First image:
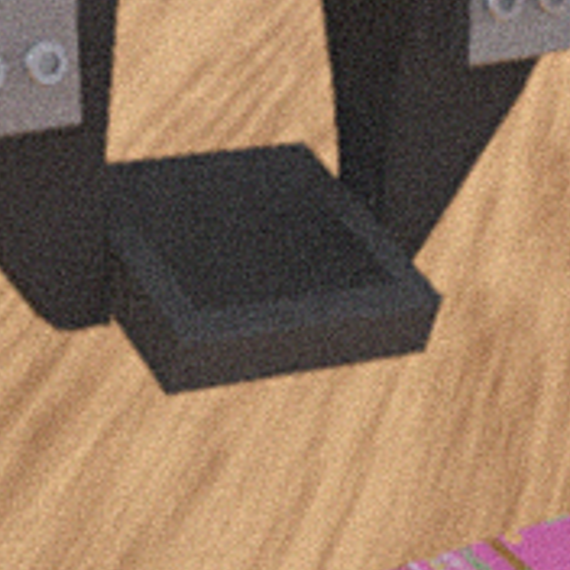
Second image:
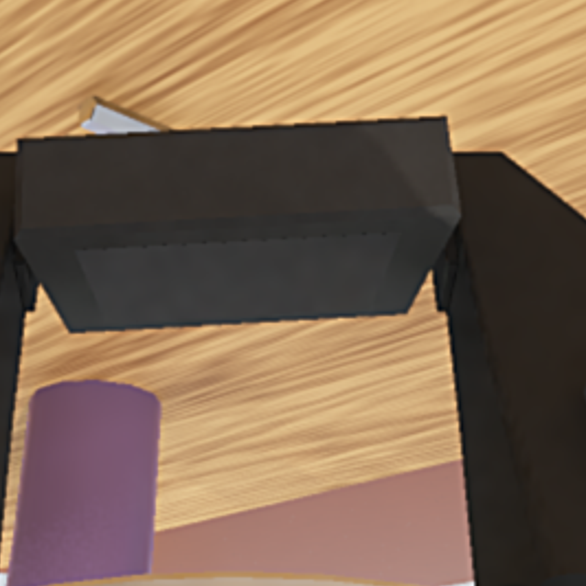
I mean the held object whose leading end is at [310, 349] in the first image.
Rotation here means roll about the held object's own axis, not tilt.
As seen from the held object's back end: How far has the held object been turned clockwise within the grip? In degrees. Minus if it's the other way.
-3

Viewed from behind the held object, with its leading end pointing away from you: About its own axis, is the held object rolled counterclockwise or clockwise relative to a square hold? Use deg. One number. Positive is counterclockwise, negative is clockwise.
3

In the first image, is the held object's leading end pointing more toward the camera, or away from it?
toward

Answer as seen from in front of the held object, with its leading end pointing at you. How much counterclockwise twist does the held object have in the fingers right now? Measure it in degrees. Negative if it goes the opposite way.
-3
